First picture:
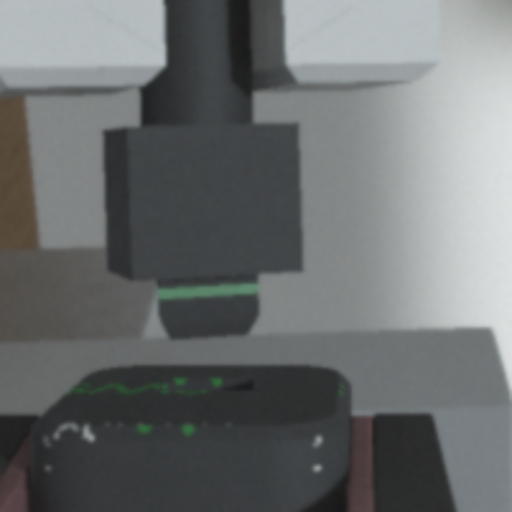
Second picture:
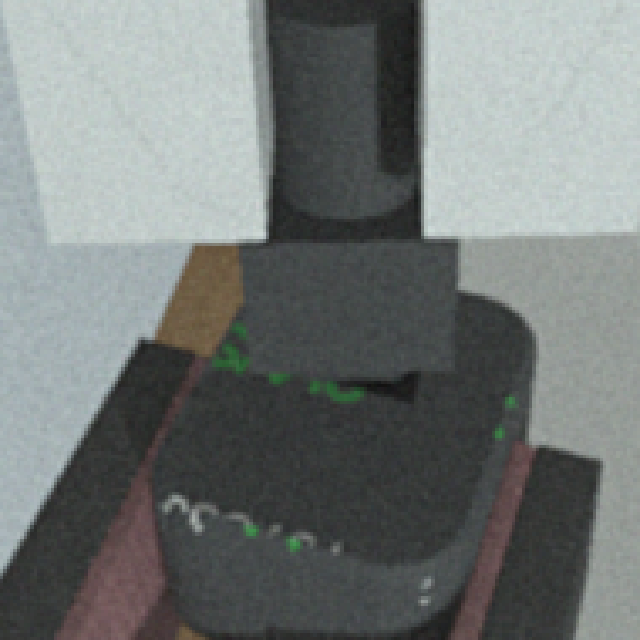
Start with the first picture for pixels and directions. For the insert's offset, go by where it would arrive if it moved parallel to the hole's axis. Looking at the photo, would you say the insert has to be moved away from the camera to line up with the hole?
Yes

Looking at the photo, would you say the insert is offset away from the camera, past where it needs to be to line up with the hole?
No
